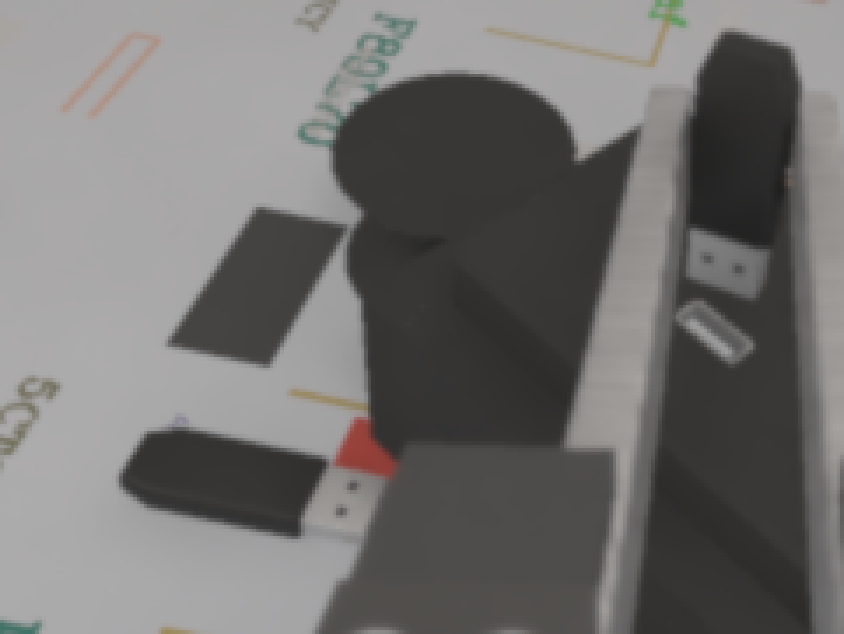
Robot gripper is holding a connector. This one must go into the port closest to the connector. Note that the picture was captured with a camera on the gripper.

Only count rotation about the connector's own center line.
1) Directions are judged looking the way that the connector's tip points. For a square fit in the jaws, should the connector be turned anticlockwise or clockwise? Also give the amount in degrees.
Anticlockwise, 19.8°

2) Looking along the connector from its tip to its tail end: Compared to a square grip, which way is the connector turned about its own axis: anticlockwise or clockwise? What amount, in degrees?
Anticlockwise, 19.8°

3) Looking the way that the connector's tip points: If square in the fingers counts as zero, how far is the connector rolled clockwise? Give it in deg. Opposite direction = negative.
19.8

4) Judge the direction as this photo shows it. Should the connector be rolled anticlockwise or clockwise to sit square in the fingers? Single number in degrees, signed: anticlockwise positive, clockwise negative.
19.8
